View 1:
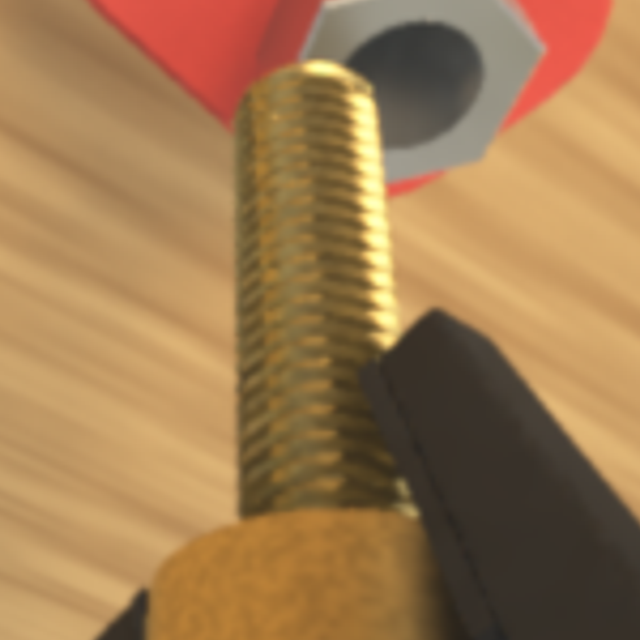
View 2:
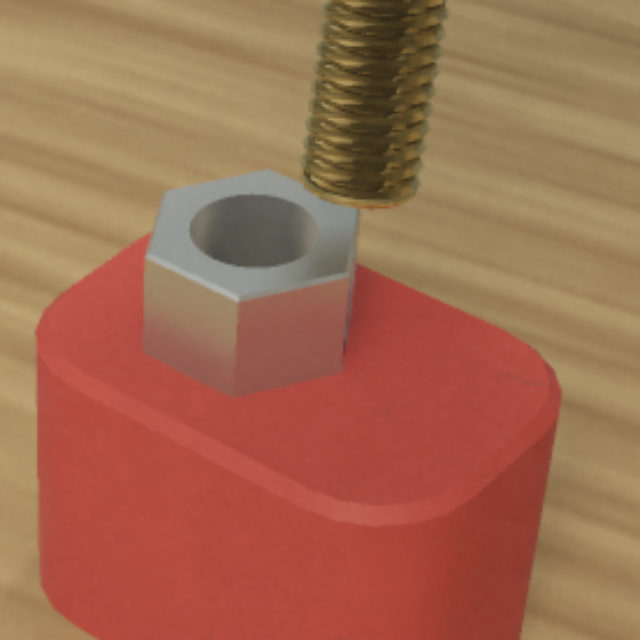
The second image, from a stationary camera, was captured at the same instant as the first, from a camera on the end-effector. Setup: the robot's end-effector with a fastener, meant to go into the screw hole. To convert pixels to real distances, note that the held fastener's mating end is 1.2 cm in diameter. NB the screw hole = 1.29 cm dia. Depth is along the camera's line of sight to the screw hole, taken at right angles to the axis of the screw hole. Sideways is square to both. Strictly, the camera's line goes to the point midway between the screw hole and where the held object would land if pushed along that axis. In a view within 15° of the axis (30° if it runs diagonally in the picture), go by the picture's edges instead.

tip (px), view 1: (303,114)
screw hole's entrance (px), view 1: (406,87)
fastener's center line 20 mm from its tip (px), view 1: (314,289)
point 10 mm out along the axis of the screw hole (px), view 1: (433,150)
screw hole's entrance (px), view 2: (254,230)
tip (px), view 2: (357,185)
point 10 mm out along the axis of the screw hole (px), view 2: (259,145)
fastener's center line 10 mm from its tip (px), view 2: (372,90)
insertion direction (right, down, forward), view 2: [0.05, 0.74, 0.67]
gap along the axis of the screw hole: 5.2 mm
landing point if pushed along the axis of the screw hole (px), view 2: (353,229)
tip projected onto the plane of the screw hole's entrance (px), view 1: (294,83)

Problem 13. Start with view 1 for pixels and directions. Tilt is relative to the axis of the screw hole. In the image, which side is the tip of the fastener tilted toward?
Right

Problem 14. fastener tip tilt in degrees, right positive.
9

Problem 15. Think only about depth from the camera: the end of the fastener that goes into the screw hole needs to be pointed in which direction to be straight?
Away from the camera

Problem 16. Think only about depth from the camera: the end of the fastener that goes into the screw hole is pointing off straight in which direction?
Toward the camera

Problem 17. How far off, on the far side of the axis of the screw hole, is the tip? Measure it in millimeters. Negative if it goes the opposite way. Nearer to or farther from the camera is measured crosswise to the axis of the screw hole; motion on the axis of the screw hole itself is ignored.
-4.9

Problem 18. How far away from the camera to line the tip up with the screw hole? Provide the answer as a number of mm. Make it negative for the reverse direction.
4.9
